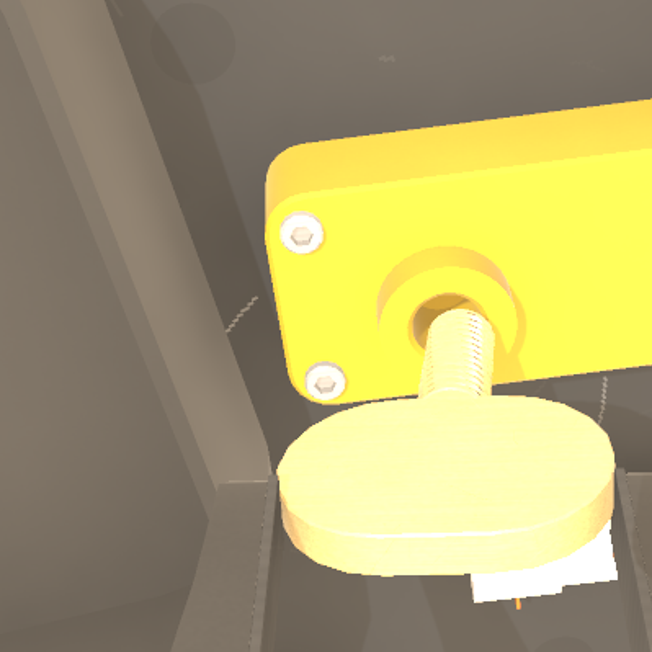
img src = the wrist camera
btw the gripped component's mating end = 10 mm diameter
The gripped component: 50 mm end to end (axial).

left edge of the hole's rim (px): (413, 335)
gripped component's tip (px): (461, 336)
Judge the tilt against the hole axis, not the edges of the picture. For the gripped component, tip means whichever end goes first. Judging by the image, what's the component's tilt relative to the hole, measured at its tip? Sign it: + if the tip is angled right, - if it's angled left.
9°
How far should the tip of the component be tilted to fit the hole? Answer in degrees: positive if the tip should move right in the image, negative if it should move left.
-9°
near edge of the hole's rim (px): (442, 298)
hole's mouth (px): (448, 328)
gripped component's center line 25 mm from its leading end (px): (450, 434)
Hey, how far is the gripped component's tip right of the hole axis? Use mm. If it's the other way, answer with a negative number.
+2
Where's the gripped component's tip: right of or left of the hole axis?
right
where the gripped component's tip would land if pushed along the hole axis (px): (459, 328)
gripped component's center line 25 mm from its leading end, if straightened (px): (480, 433)
